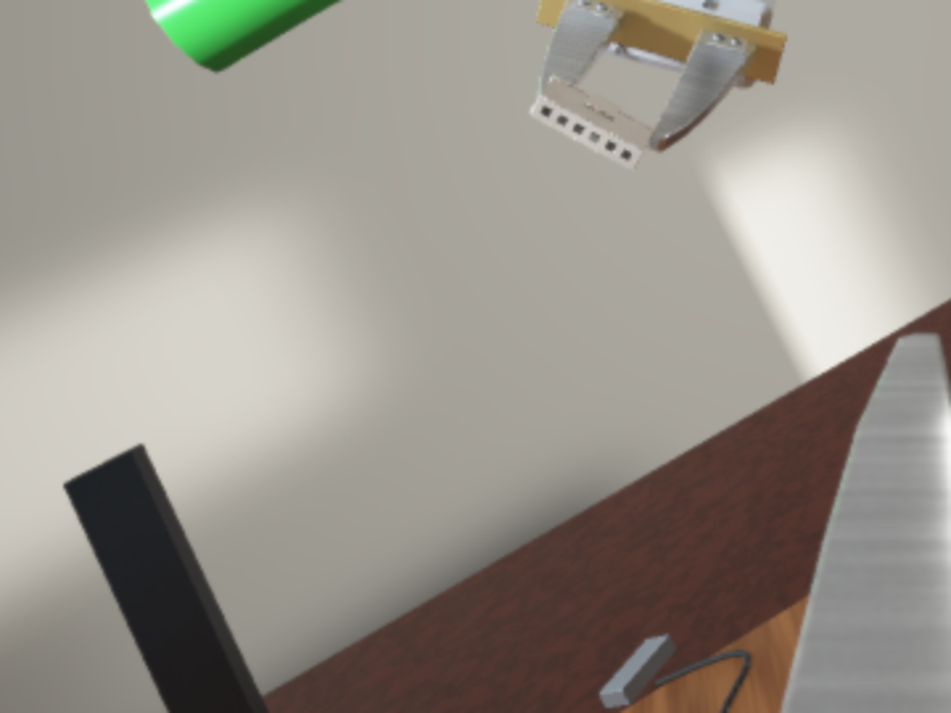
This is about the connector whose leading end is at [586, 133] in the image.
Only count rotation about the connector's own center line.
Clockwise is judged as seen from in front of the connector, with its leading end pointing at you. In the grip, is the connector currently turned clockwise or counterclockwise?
clockwise
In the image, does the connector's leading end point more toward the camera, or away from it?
toward
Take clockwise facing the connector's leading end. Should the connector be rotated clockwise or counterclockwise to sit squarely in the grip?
counterclockwise
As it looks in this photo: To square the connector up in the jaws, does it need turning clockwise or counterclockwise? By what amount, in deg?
counterclockwise, 16°
